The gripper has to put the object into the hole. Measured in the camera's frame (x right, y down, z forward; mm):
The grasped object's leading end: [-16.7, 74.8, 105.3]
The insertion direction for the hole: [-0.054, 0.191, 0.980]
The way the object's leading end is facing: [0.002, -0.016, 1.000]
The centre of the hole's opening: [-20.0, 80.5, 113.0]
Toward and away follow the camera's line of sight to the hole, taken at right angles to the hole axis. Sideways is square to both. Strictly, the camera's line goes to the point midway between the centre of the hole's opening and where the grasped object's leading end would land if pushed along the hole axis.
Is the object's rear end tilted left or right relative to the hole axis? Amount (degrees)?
left, 1 deg

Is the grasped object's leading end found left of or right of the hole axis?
right

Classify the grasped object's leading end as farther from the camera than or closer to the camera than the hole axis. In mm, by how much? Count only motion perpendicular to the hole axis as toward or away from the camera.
closer, 4.7 mm

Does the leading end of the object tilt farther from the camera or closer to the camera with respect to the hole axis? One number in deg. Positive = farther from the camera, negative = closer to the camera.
-12
